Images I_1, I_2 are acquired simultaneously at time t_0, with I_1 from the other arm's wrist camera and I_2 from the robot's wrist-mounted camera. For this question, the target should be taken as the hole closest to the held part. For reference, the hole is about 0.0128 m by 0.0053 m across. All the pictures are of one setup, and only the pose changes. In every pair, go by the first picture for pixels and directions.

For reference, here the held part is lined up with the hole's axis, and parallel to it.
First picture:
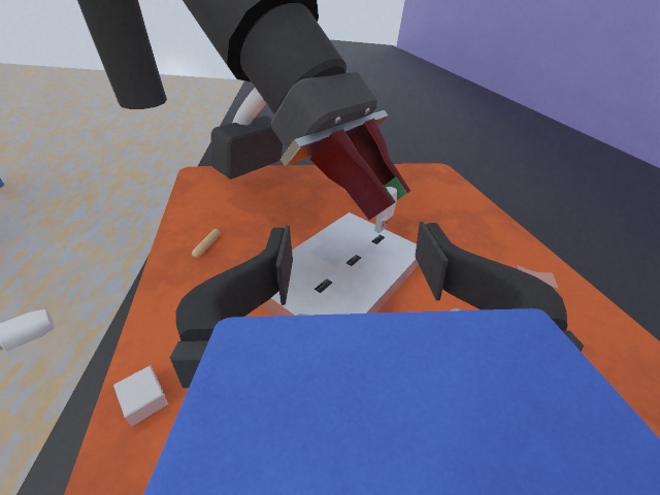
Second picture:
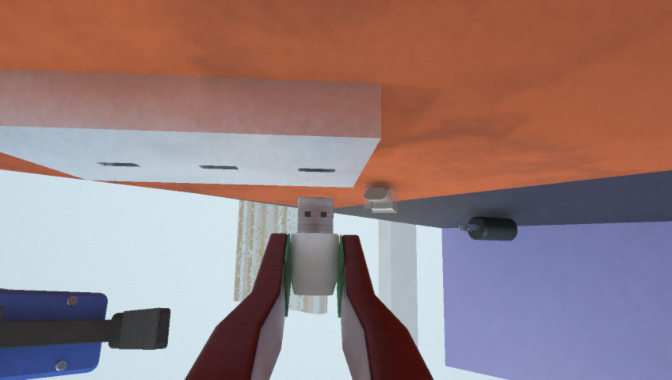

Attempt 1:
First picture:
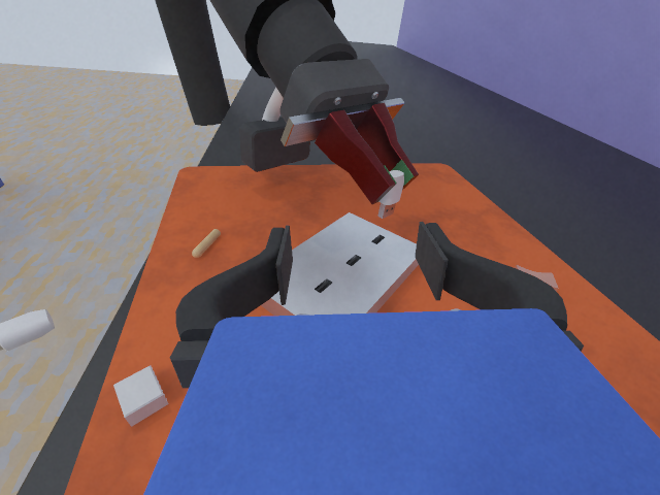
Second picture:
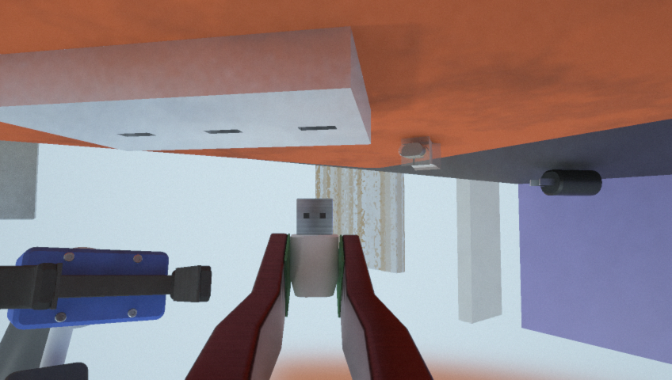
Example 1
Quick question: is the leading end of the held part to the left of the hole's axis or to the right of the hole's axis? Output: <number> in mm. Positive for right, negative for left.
1.2
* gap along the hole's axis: 23.5 mm

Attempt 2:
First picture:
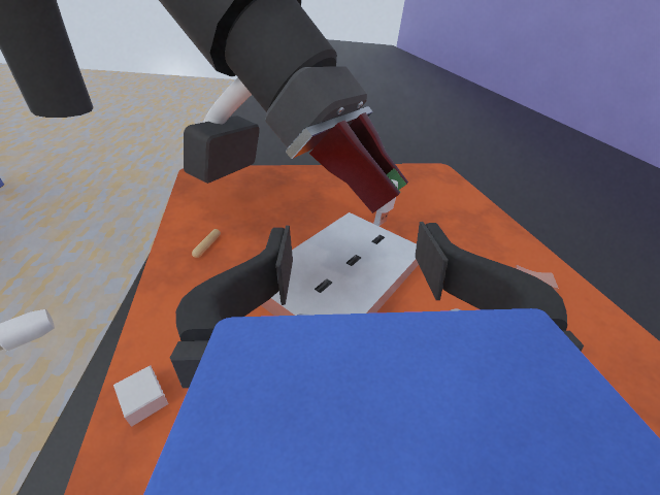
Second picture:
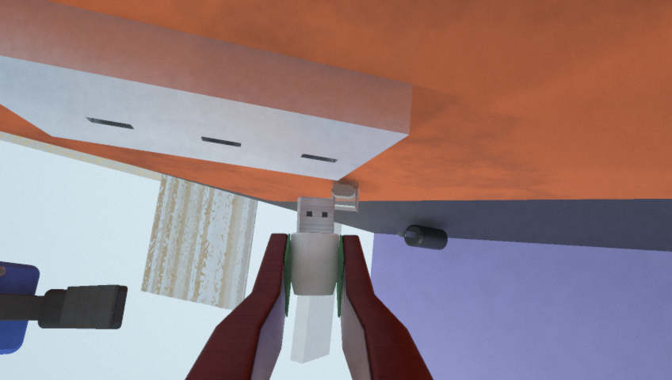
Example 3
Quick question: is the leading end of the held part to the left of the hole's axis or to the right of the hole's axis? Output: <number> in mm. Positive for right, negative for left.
-1.4
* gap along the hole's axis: 14.6 mm

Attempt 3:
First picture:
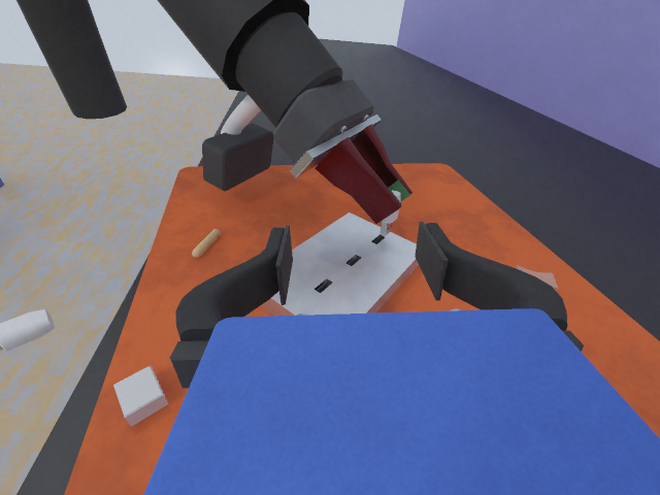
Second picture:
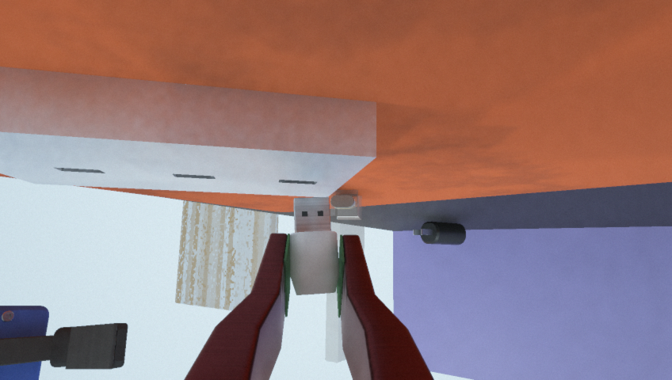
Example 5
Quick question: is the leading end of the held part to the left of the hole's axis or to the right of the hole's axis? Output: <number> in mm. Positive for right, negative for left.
4.4
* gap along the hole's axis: 5.1 mm
